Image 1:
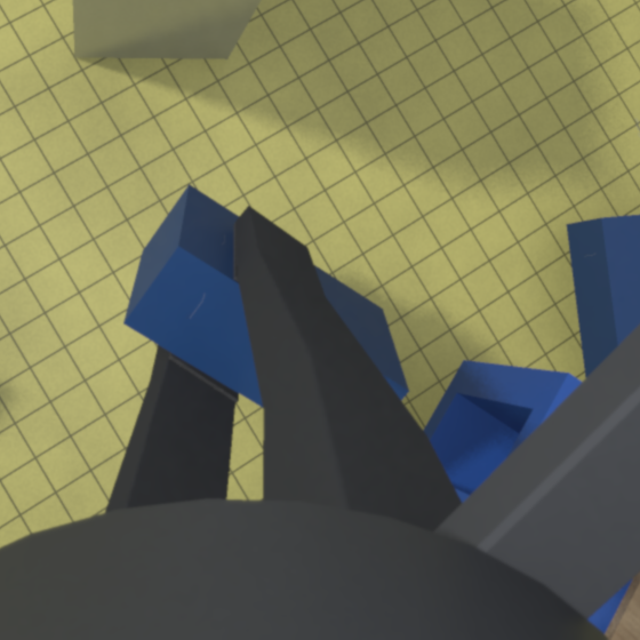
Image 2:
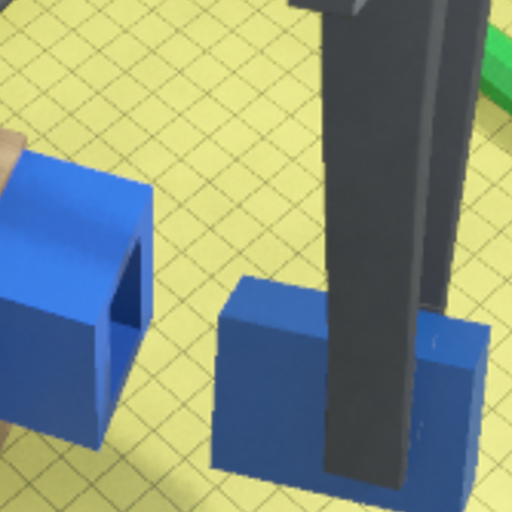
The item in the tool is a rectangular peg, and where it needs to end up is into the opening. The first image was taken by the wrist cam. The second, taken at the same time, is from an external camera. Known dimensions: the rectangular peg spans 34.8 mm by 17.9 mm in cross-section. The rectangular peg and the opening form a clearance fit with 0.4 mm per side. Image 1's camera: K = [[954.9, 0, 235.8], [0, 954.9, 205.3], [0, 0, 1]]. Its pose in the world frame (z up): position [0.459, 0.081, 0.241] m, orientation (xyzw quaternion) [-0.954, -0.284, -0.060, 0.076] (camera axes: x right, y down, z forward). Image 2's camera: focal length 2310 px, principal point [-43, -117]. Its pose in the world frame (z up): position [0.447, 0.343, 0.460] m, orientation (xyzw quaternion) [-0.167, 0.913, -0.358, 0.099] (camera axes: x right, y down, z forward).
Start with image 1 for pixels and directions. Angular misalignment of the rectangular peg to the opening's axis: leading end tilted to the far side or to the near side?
Far side

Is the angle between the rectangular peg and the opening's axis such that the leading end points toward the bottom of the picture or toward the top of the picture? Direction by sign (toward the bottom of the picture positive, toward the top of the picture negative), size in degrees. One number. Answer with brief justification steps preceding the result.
Leading end at [367, 379]
50 mm back along its center line: [159, 248]
If it were straight, that would be at [160, 243]
The difference has a component of 5.3 px toward the bottom of the picture
At about 5.15 px/mm, that's 5.3 / 5.15 = 1.0 mm
Its tail end leans asin(1.0 / 50) = 1° that way, so its leading end points toward the top of the picture
Answer: -1

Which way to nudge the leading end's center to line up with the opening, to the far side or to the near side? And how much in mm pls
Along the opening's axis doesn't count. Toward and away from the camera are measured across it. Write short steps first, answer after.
Image 1: leading end at [367, 379], opening at [468, 441]
Image 2: leading end at [225, 370], opening at [125, 319]
Let g be the gap along the axis, d the offset away from image 1's camera, and s the offset downward in image 1
s ≈ 0.6 mm
In image 1 it looks 22.5 mm out along the axis: 0.92 g + 0.39 d = 22.5
In image 2 it looks 3.9 mm across the axis (down is positive): 0.6 d - 0.8 s = 3.9
Solving: g = 21.4 mm, d = 7.3 mm
Answer: 7.3 mm to the near side

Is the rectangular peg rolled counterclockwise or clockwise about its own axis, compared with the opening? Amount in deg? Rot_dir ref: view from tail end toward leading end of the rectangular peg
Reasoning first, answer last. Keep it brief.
Across its leading end, its midline runs from [341, 411] to [395, 346]
Matched to the opening, that would run from [346, 418] to [389, 340]
So it's rolled about 26° clockwise
Answer: 26° clockwise

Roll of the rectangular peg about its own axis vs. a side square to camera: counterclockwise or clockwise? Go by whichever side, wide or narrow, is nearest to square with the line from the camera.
Clockwise
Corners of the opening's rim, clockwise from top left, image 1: [456, 392], [533, 408], [482, 501], [413, 468]
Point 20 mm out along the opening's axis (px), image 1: [384, 386]
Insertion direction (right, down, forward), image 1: [0.83, 0.55, 0.07]
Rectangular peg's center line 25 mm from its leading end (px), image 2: [348, 397]
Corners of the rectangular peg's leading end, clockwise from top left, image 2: [242, 274], [233, 422], [209, 468], [217, 315]
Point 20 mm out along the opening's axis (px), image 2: [220, 348]
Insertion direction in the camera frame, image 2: [-0.92, -0.23, 0.30]
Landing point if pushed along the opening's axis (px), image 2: [125, 339]
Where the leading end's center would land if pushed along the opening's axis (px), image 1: [454, 435]
